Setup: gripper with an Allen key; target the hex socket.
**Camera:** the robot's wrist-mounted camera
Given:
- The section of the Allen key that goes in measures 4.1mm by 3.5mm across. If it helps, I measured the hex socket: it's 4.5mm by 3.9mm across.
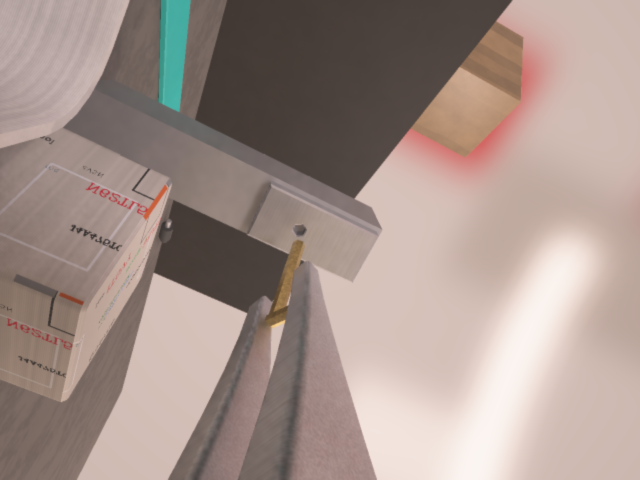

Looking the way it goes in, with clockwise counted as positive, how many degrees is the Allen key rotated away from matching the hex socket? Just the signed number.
+23
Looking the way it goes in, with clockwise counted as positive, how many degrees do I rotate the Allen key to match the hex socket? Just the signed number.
-23
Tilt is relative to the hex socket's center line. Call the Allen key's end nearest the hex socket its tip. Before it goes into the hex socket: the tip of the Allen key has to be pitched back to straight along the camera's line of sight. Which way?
Away from the lens
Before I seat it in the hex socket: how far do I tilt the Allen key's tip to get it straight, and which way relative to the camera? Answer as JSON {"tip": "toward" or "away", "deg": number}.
{"tip": "away", "deg": 26}
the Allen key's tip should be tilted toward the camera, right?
no
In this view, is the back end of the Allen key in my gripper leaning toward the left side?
Yes
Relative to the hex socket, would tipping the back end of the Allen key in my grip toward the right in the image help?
Yes
